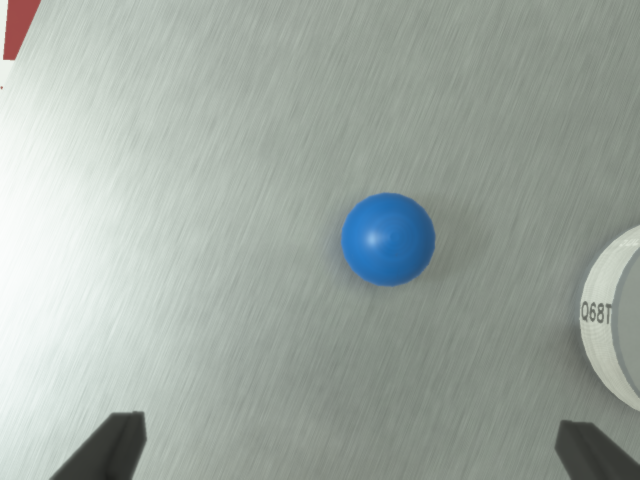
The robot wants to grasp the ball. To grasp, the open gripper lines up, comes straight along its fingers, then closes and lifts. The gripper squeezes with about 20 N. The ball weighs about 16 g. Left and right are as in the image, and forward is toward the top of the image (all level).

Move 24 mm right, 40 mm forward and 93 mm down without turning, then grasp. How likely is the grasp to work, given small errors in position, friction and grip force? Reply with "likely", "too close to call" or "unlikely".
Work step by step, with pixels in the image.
Open fingertips: (282, 248) and (513, 253)
Their height above the table: 32 mm
Way in: clear.
The fingers overlap it by 4 mm from their tips.
They meet a corner or a slope.
That's too steep for friction to hold.
Answer: unlikely
